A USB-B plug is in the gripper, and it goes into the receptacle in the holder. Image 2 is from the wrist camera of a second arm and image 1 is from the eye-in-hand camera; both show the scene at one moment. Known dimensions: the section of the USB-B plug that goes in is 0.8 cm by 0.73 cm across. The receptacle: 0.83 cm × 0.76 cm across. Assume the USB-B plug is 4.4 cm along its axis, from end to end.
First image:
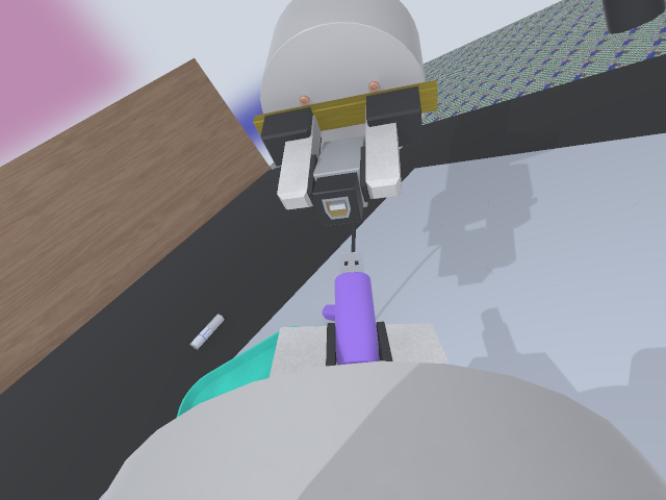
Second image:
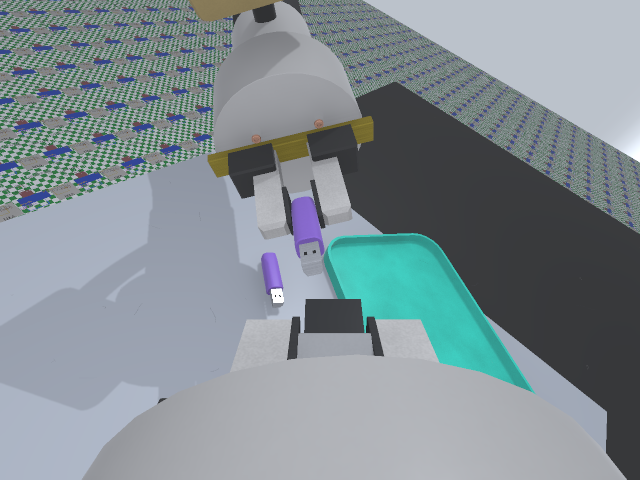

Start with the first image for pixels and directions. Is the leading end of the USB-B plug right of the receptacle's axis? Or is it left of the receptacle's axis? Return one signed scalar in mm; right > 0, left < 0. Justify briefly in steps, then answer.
Tip at x=351, y=259, receptacle at x=337, y=208
Gap along the axis ≈ 25.3 mm
Pushed straight in, it lands at x=356, y=218
Its miss has a component of 20.4 px right
Scale that way ≈ 2.46 px/mm
Offset = 20.4 / 2.46 = 8.3 mm
Answer: +8.3

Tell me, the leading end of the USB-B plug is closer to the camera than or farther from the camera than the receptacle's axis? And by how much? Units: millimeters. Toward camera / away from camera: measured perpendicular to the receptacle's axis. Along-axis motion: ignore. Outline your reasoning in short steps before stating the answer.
The first image: tip at x=351, y=259, receptacle at x=337, y=208
The second image: tip at x=313, y=269, receptacle at x=332, y=313
Let g be the gap along the axis, d the offset away from the first image's camera, and s the offset to the right in the first image
s ≈ 8.3 mm
In the first image it looks 16.7 mm out along the axis: 0.56 g + 0.82 d - 0.04 s = 16.7
In the second image it looks 17.2 mm out along the axis: 0.81 g - 0.56 d - 0.17 s = 17.2
Solving: g = 25.4 mm, d = 3.5 mm
Answer: 3.5 mm farther

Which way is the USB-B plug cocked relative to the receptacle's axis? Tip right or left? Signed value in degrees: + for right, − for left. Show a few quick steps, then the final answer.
Tip at x=351, y=259
30 mm back along its center line: x=355, y=329
If it were straight, that would be at x=342, y=327
The difference has a component of 13.5 px right
At about 3.41 px/mm, that's 13.5 / 3.41 = 4.0 mm
Its tail end leans asin(4.0 / 30) = 8° that way, so its tip points left
Answer: -8

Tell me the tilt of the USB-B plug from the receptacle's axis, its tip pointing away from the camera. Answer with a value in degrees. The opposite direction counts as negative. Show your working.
If it were straight, the USB-B plug would be seen about 42° from end-on
It's seen about 43° from end-on
Its tail end leans 43 - 42 = 1° farther from the camera, so its tip points closer to the camera
Answer: -1
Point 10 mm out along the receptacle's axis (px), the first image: x=334, y=223
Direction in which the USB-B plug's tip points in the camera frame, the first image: [-0.01, -0.67, 0.75]
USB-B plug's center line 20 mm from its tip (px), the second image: x=308, y=237
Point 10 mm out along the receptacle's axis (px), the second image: x=331, y=289
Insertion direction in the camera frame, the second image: [0.00, 0.67, -0.74]
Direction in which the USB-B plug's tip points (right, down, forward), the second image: [0.12, 0.62, -0.77]
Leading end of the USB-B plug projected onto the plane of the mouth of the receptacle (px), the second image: x=311, y=324
